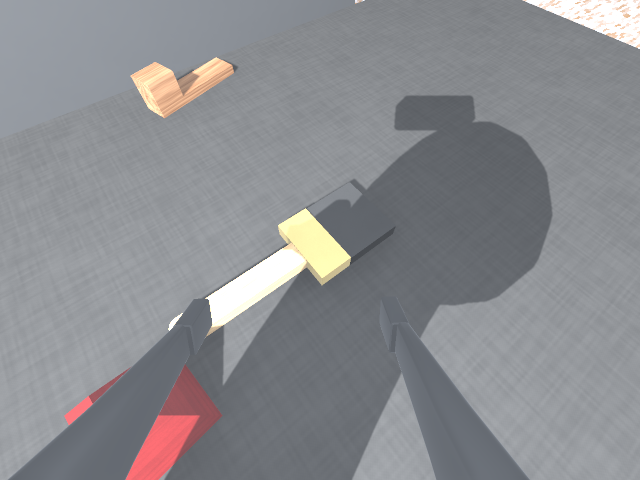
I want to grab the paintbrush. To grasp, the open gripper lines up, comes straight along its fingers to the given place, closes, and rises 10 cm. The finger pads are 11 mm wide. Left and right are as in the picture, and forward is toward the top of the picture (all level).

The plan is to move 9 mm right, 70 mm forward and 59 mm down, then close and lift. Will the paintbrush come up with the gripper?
No

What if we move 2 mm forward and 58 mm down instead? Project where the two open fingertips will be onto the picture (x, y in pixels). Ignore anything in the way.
[241, 337] and [363, 336]

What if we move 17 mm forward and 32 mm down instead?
[234, 299] and [366, 298]

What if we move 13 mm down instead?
[219, 319] and [375, 318]

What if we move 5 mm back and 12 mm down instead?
[217, 329] and [376, 327]

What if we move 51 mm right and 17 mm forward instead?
[328, 276] and [487, 274]

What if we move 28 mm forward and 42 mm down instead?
[241, 286] and [362, 285]

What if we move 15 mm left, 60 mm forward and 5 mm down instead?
[206, 206] and [340, 205]

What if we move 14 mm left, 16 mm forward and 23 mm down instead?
[203, 295] and [342, 294]
